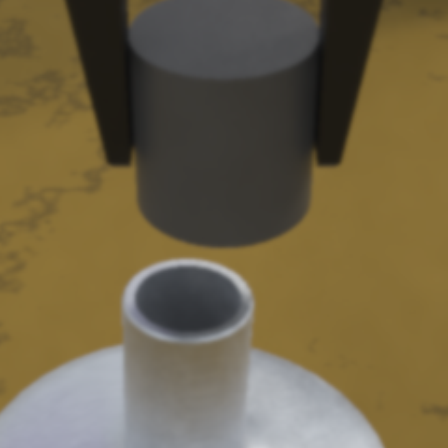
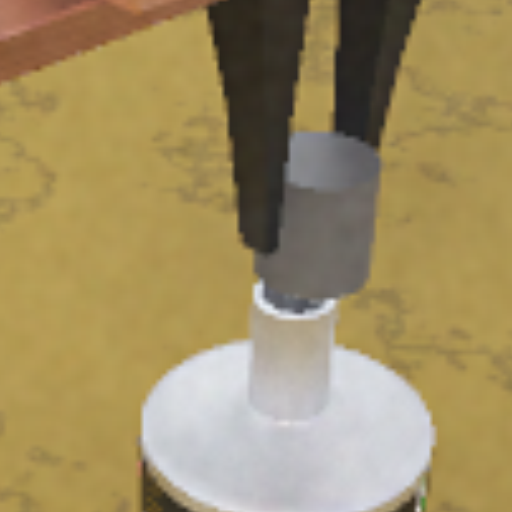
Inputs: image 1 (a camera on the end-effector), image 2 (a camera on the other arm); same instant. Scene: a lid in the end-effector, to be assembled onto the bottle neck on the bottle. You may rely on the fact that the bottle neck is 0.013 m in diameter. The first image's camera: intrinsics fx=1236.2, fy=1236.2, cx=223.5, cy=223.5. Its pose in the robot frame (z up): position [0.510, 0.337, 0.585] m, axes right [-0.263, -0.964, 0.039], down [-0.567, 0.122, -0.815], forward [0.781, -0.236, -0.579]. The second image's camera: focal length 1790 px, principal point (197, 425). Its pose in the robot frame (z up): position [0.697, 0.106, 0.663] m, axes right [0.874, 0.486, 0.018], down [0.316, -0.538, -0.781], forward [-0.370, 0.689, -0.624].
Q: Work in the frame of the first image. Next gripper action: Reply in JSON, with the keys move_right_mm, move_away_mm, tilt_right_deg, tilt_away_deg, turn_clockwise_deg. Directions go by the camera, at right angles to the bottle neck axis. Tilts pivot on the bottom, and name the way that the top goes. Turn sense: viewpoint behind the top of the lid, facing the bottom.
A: {"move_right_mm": -3.2, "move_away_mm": -5.6, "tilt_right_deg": 2, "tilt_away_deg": 1, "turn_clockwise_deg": 0}
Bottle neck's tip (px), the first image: (188, 297)
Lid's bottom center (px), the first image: (224, 197)
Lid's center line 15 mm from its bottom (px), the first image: (224, 63)
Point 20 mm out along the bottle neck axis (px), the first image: (193, 123)
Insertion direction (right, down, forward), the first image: [-0.04, 0.81, 0.58]
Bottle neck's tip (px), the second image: (295, 293)
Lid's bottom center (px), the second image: (311, 270)
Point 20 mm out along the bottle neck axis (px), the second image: (302, 179)
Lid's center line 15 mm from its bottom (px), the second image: (319, 180)
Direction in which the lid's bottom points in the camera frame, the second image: [-0.03, 0.80, 0.59]
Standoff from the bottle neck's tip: 0.83 cm
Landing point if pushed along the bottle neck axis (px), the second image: (308, 316)
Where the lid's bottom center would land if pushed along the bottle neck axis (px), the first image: (220, 264)
